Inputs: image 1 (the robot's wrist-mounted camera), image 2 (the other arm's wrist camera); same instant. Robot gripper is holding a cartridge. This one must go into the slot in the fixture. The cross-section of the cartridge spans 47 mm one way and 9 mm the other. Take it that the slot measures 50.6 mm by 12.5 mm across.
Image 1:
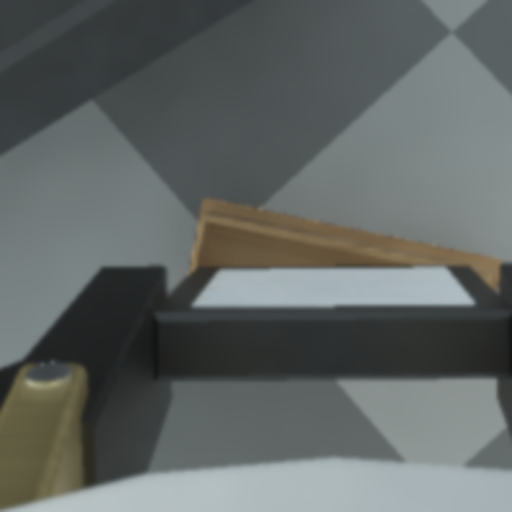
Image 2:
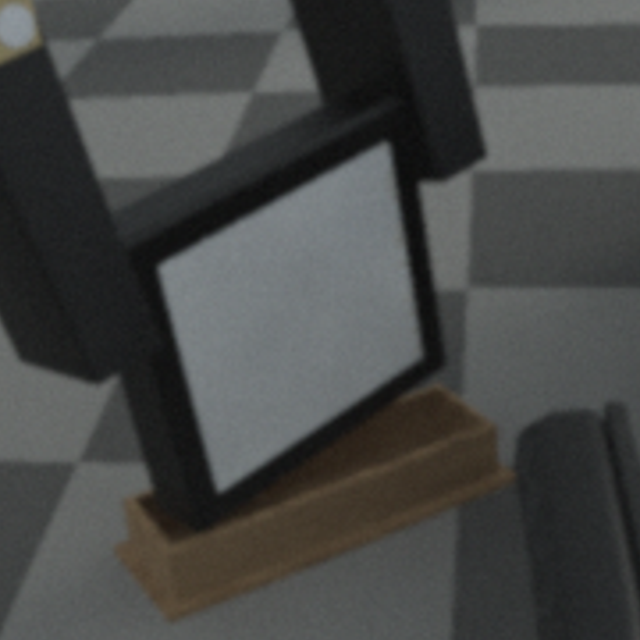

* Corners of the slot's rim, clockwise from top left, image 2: (133, 499), (437, 387), (486, 422), (171, 544)
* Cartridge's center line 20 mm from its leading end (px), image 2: (283, 319)
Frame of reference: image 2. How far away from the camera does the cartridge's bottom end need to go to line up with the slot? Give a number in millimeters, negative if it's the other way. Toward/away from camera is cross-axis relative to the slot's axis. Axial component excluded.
-0.5
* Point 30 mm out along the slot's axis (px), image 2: (299, 269)
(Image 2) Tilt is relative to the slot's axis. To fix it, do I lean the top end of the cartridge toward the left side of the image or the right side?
Right side
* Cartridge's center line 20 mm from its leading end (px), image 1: (333, 312)
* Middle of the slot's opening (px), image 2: (314, 460)
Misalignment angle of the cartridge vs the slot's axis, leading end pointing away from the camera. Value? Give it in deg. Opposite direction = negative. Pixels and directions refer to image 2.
3
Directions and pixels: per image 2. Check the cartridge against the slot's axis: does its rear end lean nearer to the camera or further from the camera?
Nearer
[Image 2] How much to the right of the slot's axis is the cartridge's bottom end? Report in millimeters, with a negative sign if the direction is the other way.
-0.4
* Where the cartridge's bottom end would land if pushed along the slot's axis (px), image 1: (335, 288)
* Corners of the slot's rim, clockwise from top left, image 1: (205, 221), (483, 279), (470, 350), (191, 289)
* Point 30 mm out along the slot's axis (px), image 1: (312, 311)
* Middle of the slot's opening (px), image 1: (335, 284)
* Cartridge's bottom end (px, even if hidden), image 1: (333, 290)
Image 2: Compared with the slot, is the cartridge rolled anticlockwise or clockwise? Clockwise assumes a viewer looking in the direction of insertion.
Anticlockwise
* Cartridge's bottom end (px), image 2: (309, 439)
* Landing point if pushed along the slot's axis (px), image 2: (311, 459)
